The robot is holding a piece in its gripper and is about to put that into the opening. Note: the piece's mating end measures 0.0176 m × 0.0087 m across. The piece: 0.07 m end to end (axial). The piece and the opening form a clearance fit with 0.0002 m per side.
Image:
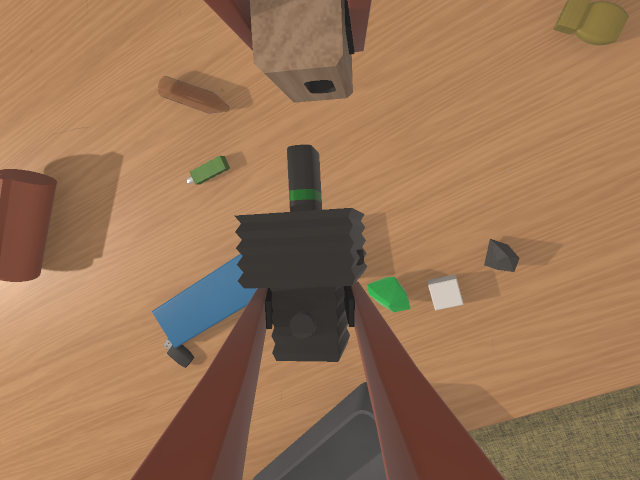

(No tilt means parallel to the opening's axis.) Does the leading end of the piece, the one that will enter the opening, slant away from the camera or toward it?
away

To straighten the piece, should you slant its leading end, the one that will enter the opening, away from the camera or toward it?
toward

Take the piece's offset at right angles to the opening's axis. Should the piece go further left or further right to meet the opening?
right

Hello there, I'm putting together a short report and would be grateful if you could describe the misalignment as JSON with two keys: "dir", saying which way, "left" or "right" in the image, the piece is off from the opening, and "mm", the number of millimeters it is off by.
{"dir": "left", "mm": 7}

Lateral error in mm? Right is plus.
-7 mm

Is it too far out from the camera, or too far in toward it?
Too far out from the camera, 3 mm.

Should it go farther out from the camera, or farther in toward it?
Farther in toward the camera, 3 mm.

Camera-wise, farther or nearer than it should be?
Farther
